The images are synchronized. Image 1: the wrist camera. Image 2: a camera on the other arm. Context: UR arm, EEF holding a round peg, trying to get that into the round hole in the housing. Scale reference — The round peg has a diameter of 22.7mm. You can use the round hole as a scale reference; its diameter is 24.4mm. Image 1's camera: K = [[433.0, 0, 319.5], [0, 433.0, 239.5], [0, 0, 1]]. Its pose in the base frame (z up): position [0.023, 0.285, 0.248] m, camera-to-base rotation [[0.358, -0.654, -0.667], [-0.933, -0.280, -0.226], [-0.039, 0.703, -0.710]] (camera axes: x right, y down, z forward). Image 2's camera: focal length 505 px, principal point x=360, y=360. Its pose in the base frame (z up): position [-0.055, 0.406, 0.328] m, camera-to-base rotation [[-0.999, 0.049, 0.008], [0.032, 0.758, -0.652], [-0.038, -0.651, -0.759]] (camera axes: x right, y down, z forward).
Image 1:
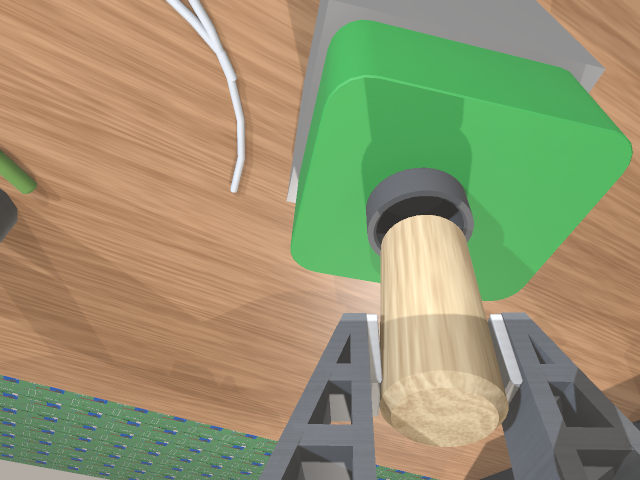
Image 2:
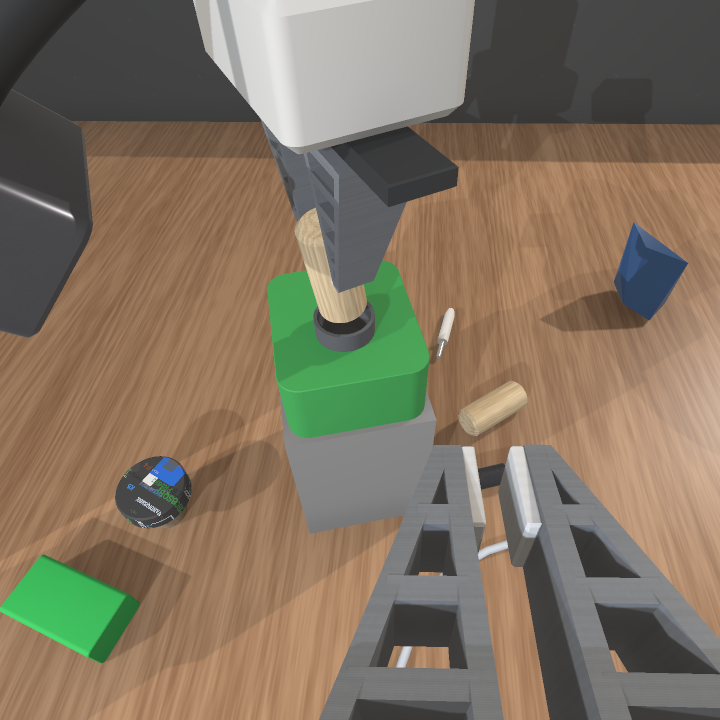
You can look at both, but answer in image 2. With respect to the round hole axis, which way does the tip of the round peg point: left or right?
Right
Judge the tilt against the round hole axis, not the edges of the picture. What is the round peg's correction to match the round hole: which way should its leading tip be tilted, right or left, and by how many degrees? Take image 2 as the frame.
Left, 6 degrees
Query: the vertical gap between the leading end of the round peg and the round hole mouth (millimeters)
5.4 mm
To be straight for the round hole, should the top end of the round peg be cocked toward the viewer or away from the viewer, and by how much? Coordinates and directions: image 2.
Away from the viewer, 7°
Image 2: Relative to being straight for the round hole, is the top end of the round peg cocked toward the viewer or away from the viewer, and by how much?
Toward the viewer, 7°
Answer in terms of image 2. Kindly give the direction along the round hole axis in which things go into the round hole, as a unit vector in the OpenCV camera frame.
[0.04, 0.65, 0.76]
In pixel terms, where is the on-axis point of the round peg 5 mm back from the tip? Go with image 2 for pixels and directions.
x=341, y=299
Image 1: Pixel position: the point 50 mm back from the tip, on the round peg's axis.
x=442, y=412
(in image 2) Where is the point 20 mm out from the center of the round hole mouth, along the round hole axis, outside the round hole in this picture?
x=341, y=282
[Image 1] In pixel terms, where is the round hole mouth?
x=419, y=231
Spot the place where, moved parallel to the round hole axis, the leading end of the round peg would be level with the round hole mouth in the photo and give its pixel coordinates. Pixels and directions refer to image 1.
x=420, y=232
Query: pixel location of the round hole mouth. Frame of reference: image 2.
x=343, y=314
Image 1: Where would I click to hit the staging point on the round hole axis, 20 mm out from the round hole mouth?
x=429, y=287
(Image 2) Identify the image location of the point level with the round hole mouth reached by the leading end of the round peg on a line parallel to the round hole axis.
x=344, y=314
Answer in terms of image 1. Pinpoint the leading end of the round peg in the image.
x=422, y=245
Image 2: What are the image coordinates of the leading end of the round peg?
x=343, y=306
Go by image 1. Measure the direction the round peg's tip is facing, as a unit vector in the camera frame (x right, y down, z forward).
[0.12, -0.60, 0.79]
